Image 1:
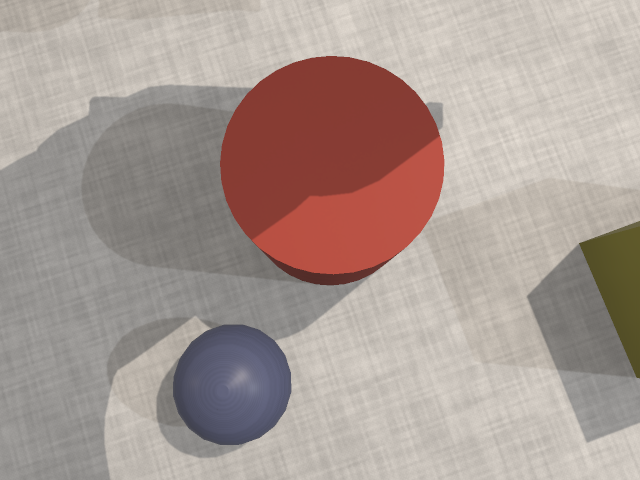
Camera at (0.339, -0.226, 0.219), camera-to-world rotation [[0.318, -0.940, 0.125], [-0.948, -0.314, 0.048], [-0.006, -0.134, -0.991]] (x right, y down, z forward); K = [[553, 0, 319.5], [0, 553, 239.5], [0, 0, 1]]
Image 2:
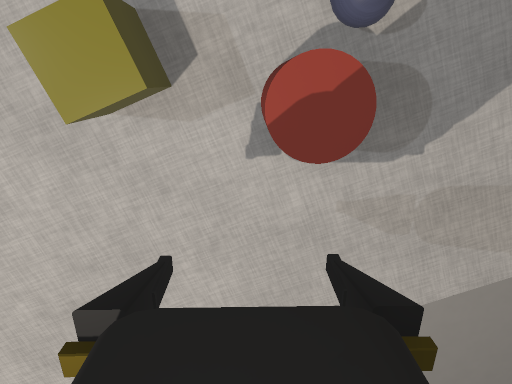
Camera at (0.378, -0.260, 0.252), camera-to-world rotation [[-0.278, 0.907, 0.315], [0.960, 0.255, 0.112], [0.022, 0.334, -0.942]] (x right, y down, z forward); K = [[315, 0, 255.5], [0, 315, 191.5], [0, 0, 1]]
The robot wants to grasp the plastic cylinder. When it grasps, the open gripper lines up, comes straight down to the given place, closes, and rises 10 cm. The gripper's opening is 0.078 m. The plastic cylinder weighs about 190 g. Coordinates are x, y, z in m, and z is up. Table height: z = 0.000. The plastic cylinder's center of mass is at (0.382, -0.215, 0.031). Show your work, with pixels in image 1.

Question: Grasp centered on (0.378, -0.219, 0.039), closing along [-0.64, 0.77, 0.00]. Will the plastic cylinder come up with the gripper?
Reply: Open fingertips: (228, 237) and (446, 153)
Their height above the table: 0.039 m
Way in: clear.
The fingers overlap it by 0.023 m from their tips.
Width at the pads: 0.064 m
Once gripped, the pads press on it about 5° from head-on.
Weight: about 190 g
Center of mass: (330, 186), 0.006 m horizontally from the middle of where it's gripped
The pads can hold that.
Answer: Yes.
